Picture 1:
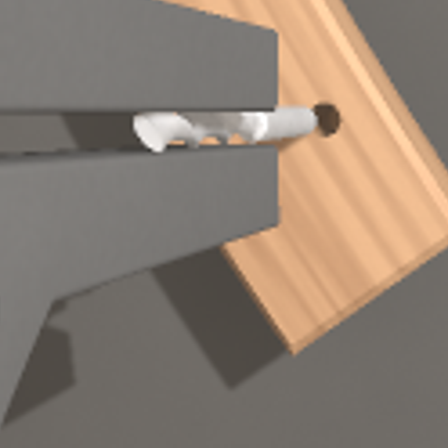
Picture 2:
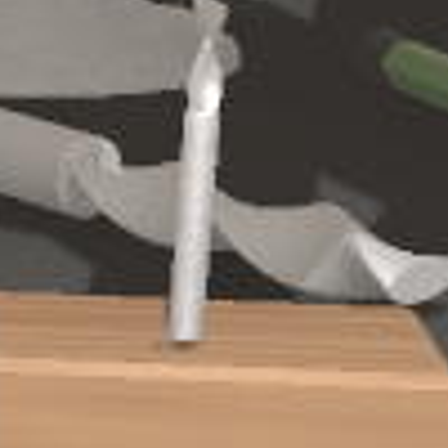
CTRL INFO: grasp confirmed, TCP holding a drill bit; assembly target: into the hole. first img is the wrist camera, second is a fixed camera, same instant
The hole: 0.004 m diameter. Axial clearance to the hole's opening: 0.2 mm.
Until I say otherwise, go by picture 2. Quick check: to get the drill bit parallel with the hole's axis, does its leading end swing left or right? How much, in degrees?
0°

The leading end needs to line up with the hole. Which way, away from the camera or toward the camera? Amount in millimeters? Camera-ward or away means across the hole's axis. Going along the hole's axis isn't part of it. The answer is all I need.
toward, 2.3 mm

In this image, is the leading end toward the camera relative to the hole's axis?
no
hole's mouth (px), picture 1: x=324, y=119
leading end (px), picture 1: x=303, y=121
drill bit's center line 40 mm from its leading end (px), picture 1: x=188, y=130
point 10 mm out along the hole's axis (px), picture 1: x=304, y=121
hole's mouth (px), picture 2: x=173, y=347
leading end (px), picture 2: x=184, y=340
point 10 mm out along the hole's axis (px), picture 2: x=181, y=243
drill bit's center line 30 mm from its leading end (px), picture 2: x=209, y=22
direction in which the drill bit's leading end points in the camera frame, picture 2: [-0.02, 0.94, 0.34]
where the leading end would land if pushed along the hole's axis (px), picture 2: x=184, y=341
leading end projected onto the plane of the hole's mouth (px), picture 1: x=303, y=121

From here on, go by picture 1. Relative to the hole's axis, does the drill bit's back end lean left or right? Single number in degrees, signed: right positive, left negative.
0
